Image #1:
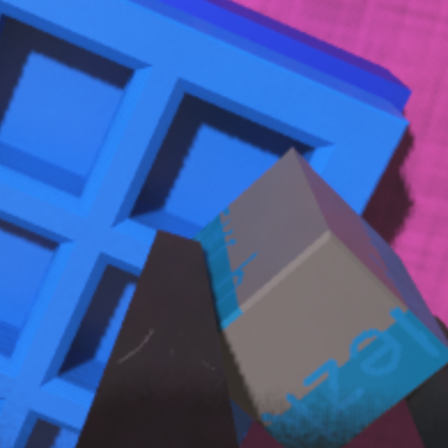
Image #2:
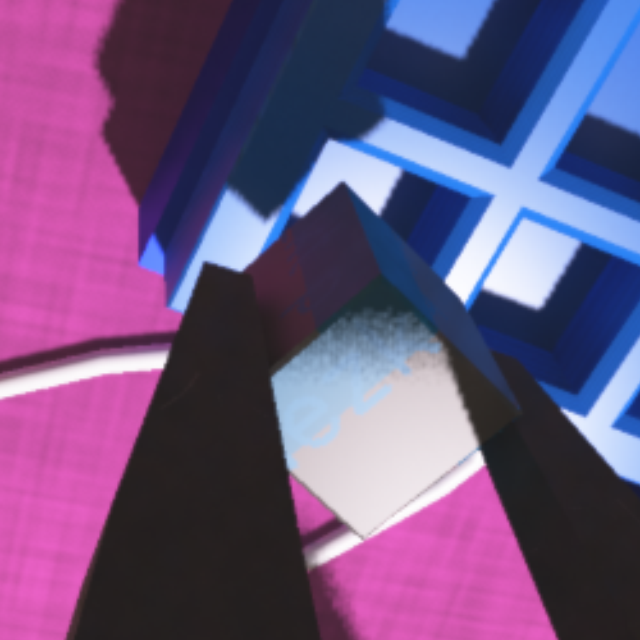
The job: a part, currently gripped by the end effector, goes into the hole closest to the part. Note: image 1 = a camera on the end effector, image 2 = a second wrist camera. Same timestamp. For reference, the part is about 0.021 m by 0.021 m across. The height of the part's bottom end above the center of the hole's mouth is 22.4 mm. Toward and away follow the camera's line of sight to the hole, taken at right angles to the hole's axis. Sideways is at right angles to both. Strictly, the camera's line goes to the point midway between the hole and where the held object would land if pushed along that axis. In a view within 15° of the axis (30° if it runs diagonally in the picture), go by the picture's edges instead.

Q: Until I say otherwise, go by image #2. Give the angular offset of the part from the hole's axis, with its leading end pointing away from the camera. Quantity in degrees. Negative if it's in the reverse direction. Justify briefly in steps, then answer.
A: Leading end at [335, 296]
30 mm back along its center line: [371, 413]
If it were straight, that would be at [378, 431]
The difference has a component of 18.3 px towards the camera
At about 8.56 px/mm, that's 18.3 / 8.56 = 2.1 mm
Its tail end leans asin(2.1 / 30) = 4° that way, so its leading end points away from the camera
So: +4
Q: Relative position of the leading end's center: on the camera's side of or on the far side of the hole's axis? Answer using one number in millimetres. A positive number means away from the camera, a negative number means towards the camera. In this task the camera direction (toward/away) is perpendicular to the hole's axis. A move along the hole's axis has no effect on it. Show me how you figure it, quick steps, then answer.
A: Image #2: leading end at [335, 296], hole at [366, 242]
Image #1: leading end at [285, 252], hole at [221, 187]
Let g be the gap along the axis, d the offset away from image #2's camera, and s the offset to the right in image #2
s ≈ -6.0 mm
In image #2 it looks 4.7 mm out along the axis: 0.44 g + 0.9 d + 0.03 s = 4.7
In image #1 it looks 10.2 mm out along the axis: 0.27 g - 0.95 d + 0.16 s = 10.2
Solving: g = 22.2 mm, d = -5.4 mm
So: -5.4
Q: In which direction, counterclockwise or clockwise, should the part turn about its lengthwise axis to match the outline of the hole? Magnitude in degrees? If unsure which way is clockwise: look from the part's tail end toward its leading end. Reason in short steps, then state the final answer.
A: Across its leading end, its midline runs from [275, 348] to [398, 241]
Matched to the hole, that would run from [300, 364] to [373, 224]
So it's rolled about 22° clockwise
So: 22 deg counterclockwise
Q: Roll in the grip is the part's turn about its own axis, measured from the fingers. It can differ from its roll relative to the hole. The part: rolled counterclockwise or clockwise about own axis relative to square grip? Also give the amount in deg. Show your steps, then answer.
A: Across its leading end, its midline runs from [275, 348] to [398, 241]
Square in the fingers, that would run from [306, 366] to [366, 222]
So it's rolled about 27° clockwise
So: 27 deg clockwise
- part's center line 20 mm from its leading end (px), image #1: [306, 317]
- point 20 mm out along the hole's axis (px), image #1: [228, 226]
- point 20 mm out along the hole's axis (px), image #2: [393, 308]
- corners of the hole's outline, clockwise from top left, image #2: [330, 144], [475, 202], [399, 333], [261, 280]
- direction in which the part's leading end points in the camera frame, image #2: [0.03, -0.37, 0.93]
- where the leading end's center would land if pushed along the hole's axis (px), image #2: [312, 222]
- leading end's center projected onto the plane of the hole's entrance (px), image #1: [270, 206]
